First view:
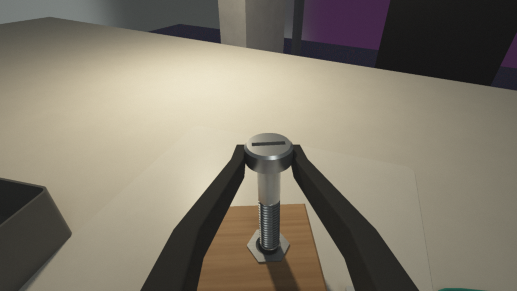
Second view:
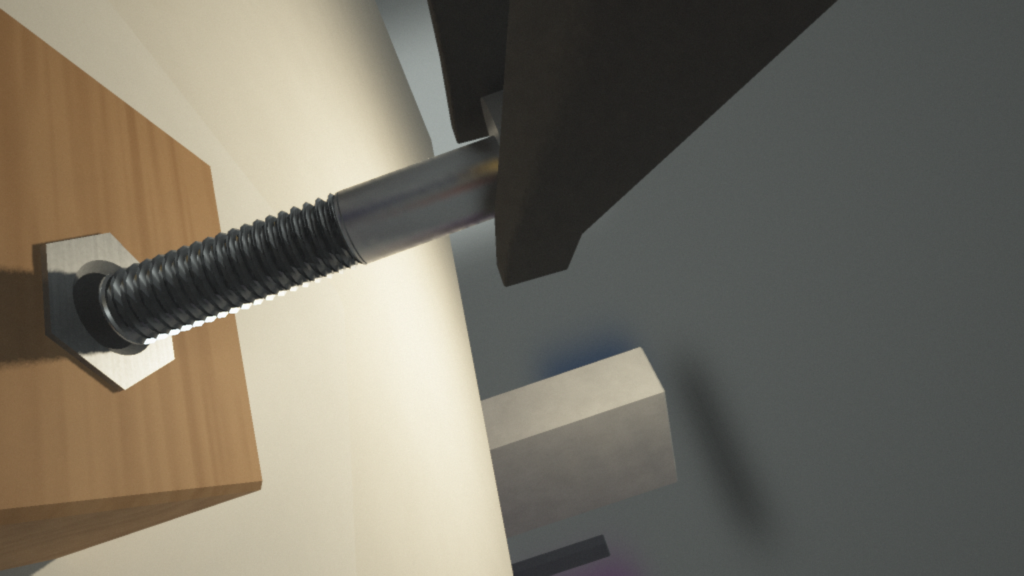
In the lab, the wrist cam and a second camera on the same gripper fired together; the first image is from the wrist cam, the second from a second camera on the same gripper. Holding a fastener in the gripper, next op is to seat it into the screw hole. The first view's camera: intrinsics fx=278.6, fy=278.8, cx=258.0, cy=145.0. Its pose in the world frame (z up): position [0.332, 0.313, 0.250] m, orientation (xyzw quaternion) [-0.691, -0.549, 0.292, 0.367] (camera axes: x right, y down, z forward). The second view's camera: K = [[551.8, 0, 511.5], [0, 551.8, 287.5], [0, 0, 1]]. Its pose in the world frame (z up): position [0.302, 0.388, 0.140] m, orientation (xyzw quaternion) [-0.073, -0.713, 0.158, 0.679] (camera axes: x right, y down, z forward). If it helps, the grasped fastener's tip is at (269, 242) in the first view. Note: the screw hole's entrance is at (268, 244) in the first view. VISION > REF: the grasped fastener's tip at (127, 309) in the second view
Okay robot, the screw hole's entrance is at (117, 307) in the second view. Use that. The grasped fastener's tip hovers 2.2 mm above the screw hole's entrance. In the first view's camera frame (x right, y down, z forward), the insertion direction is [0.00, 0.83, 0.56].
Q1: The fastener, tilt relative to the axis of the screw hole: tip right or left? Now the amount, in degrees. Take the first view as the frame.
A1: right, 2 degrees

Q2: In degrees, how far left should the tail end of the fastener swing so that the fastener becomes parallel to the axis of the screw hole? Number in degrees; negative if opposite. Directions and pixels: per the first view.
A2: -2

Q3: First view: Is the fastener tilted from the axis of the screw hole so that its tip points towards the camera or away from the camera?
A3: towards

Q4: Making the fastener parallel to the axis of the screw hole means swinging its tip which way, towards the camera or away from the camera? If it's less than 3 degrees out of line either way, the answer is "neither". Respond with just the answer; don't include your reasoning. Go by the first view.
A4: neither

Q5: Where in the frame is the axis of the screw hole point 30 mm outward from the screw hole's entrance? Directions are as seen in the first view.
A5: (269, 218)

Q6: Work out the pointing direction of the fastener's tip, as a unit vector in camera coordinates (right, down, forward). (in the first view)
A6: [0.03, 0.84, 0.53]

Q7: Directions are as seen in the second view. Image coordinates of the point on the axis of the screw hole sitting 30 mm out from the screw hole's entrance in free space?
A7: (256, 258)

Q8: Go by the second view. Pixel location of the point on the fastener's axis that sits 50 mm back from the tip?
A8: (363, 224)

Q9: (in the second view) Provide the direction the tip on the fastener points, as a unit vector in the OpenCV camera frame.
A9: [-0.94, 0.34, -0.01]

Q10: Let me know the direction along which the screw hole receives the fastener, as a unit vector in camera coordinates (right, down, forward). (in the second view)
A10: [-0.95, 0.32, 0.03]

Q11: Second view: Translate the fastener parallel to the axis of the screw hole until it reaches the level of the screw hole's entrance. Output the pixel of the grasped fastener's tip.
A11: (117, 312)

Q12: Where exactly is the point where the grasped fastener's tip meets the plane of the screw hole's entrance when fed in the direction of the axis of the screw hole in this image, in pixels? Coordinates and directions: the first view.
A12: (269, 244)
